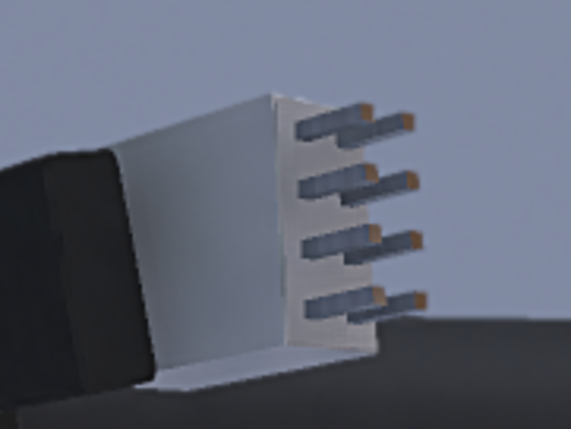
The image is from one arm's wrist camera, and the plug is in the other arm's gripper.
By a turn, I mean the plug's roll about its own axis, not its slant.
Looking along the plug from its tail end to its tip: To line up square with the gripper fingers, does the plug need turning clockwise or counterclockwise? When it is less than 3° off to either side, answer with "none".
clockwise

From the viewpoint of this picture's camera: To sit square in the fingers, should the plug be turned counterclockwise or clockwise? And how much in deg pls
counterclockwise, 11°

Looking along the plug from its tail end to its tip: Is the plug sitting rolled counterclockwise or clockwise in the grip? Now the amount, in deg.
counterclockwise, 11°
